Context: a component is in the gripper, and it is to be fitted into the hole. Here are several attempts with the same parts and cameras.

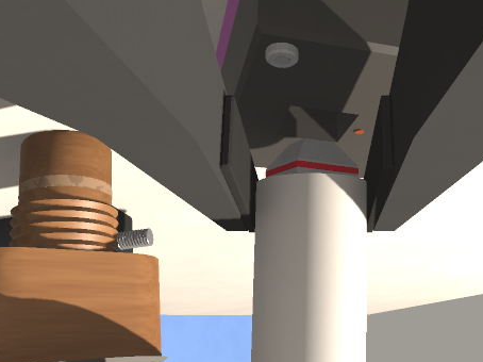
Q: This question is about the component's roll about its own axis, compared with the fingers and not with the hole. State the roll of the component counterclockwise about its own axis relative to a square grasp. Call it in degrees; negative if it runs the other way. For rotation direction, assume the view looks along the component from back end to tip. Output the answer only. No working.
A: -31
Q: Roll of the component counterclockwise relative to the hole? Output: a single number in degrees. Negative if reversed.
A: -14

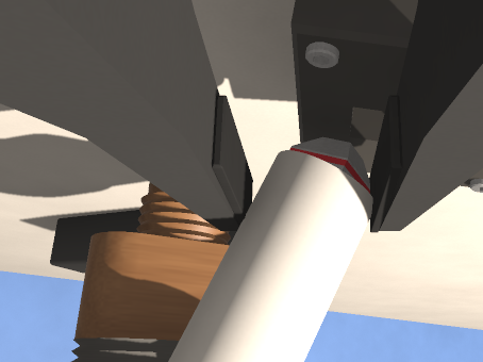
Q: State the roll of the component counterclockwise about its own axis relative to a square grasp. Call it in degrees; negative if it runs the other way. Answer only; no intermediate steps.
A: +28
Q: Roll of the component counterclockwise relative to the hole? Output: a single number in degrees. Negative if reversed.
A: +28

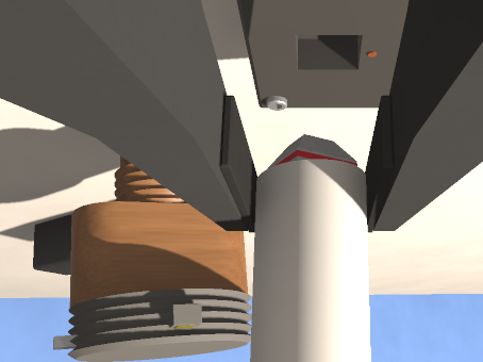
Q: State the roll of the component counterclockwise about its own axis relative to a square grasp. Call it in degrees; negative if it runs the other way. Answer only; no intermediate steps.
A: -31
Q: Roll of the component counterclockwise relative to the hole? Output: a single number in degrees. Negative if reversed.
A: -31

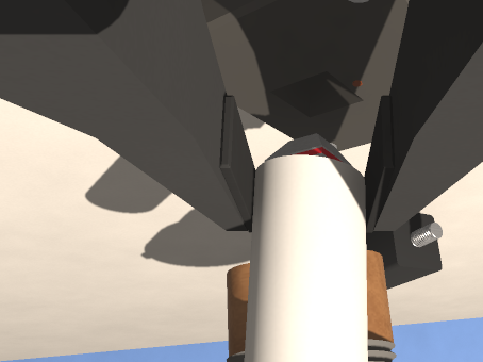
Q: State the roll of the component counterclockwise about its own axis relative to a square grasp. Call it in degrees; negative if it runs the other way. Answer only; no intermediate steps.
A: +32
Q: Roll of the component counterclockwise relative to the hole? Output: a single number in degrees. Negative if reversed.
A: -3

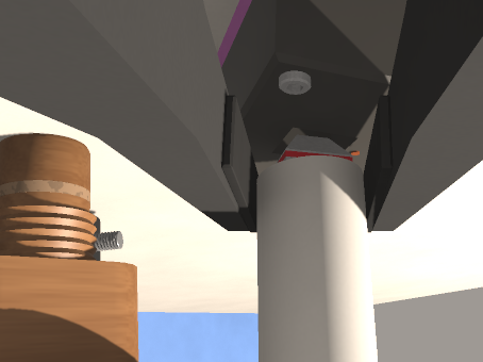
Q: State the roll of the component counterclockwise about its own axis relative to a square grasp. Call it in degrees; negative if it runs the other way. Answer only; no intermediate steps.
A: -19
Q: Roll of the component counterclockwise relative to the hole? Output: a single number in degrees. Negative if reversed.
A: +2

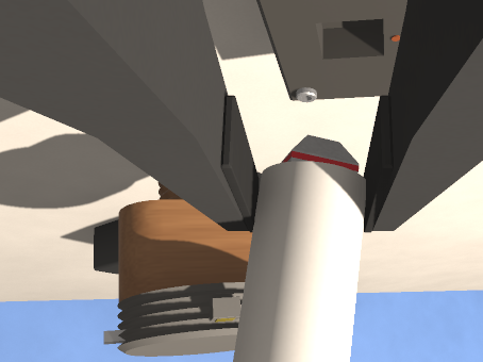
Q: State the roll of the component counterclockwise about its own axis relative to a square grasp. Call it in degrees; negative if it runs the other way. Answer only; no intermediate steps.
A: -18
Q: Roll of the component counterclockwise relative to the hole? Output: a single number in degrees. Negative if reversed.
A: -24

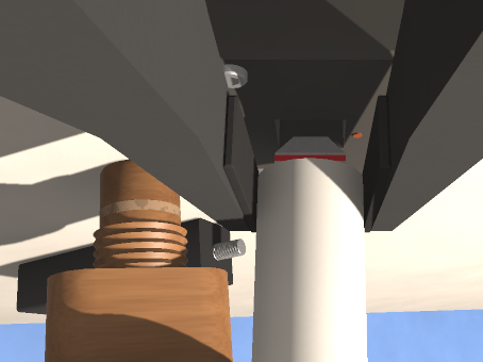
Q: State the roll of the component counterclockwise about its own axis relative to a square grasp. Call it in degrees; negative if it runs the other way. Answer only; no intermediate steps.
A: 0
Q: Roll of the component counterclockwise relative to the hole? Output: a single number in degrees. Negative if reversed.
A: 0
